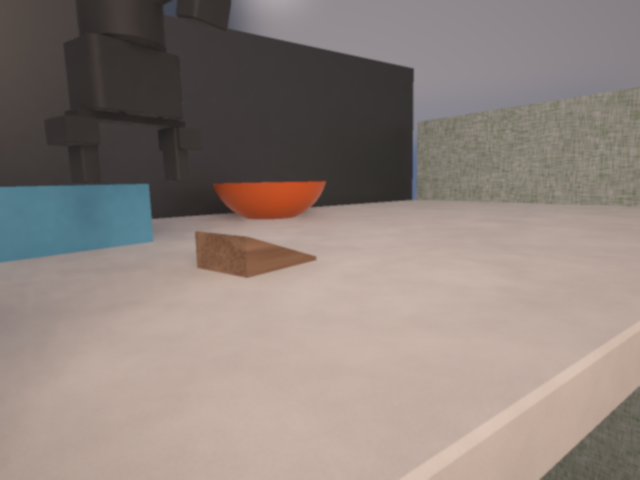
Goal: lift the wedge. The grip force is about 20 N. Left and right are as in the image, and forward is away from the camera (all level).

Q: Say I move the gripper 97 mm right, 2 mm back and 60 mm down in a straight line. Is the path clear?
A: No.
